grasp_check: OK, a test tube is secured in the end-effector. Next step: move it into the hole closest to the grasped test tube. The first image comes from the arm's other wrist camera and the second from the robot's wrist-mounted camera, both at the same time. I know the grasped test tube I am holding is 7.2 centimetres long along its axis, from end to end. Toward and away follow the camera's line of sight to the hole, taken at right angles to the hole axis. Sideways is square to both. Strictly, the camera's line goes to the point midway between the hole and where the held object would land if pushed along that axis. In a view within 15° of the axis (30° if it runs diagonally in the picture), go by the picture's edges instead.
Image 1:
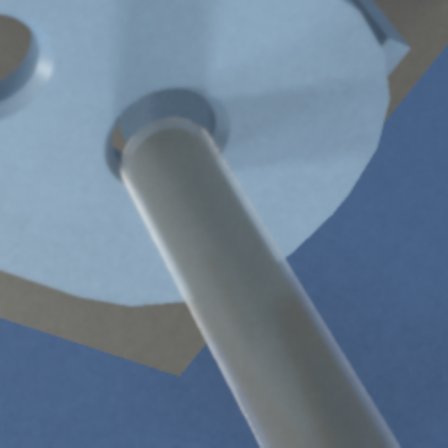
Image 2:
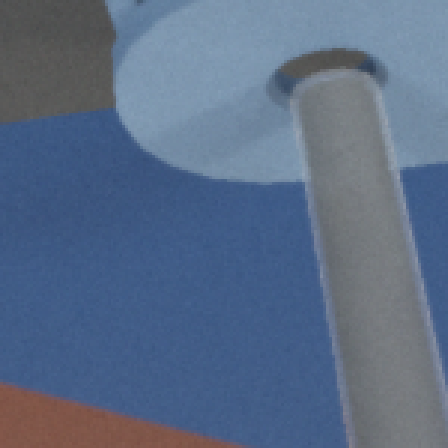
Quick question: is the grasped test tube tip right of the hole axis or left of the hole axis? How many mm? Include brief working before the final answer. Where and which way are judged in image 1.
Tip at (163, 153), hole at (167, 139)
Gap along the axis ≈ 1.4 mm
Pushed straight in, it lands at (158, 143)
Its miss has a component of 9.8 px left
Scale that way ≈ 10.54 px/mm
Offset = 9.8 / 10.54 = 0.9 mm
So: 0.9 mm left

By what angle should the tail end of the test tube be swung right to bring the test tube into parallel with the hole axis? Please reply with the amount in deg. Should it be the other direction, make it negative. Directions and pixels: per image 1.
-2

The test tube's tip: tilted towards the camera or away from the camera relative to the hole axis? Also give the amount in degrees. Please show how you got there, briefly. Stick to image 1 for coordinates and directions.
Tip at (163, 153)
30 mm back along its center line: (297, 391)
If it were straight, that would be at (290, 402)
The difference has a component of 5.8 px towards the camera
At about 8.48 px/mm, that's 5.8 / 8.48 = 0.7 mm
Its tail end leans asin(0.7 / 30) = 1° that way, so its tip points away from the camera
So: 1° away

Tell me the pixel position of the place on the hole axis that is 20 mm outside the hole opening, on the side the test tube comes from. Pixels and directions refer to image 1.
(246, 291)

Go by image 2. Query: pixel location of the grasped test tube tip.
(333, 88)

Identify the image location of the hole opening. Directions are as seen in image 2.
(326, 82)

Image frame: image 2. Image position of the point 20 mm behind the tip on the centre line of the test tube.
(369, 273)

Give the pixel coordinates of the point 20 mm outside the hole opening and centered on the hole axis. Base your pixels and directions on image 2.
(361, 261)

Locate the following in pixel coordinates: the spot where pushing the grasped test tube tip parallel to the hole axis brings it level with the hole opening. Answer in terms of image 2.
(331, 77)

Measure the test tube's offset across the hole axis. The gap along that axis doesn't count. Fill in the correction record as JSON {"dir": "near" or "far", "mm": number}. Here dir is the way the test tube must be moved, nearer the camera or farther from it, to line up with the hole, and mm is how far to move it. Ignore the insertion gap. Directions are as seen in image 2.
{"dir": "far", "mm": 0.8}

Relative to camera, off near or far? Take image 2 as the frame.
Near
